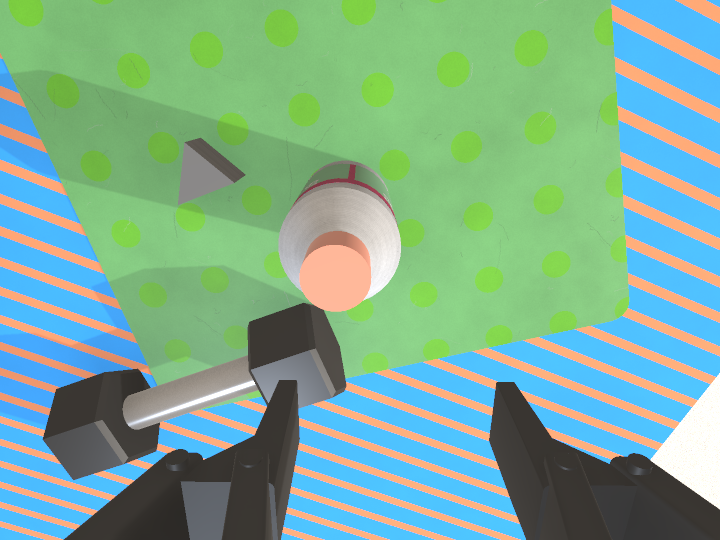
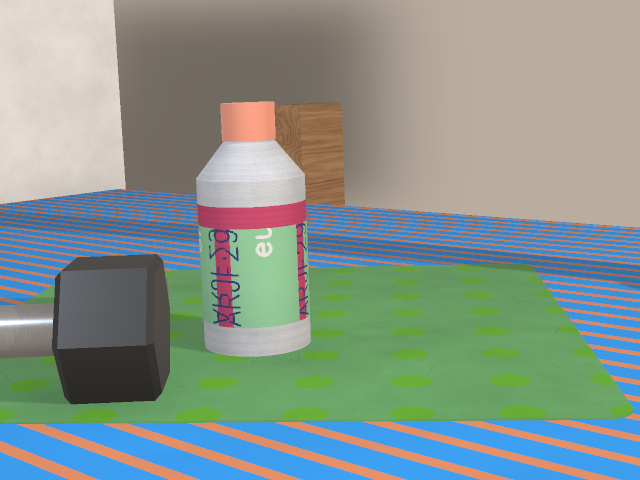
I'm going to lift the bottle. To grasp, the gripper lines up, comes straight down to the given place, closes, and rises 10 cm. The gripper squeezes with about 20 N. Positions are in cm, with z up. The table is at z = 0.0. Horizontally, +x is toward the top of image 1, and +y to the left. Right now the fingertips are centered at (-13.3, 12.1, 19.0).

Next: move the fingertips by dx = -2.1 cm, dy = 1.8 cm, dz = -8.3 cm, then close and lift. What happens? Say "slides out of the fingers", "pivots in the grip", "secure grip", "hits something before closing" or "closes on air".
closes on air

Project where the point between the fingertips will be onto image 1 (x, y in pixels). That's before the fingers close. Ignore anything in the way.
(343, 335)
